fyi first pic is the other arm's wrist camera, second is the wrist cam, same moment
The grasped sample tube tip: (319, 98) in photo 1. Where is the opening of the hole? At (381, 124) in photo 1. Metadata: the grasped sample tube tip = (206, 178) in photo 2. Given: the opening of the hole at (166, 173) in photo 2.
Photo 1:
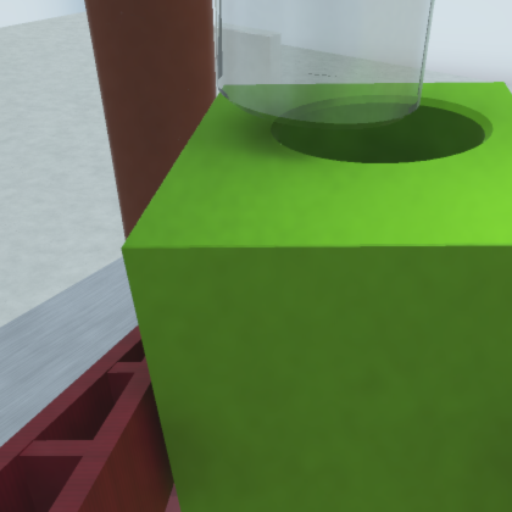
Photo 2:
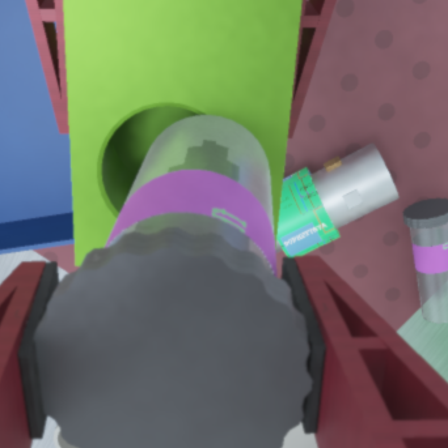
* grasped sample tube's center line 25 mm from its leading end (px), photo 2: (196, 228)
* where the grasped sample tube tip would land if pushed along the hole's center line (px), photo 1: (320, 126)
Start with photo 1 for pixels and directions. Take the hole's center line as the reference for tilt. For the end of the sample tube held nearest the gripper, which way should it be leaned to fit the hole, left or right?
left
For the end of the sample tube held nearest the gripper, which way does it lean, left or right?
right
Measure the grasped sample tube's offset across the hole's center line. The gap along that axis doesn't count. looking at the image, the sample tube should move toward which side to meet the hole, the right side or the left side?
the right side
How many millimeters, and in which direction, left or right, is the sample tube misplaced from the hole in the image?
7.0 mm, left
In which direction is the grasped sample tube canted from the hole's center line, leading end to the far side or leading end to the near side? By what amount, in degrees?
1.1° to the far side
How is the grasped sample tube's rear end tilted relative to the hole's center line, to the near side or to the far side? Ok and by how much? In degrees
1.1° to the near side
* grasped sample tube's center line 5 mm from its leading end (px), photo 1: (322, 51)
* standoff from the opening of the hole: 3.0 mm
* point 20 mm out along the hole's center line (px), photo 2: (167, 213)
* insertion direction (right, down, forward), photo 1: [0.01, 0.82, 0.57]
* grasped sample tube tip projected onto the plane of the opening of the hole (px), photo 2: (205, 172)
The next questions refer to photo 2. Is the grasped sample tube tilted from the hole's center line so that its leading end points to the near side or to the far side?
far side
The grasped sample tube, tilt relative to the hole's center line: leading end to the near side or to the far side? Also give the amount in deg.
1.7° to the far side
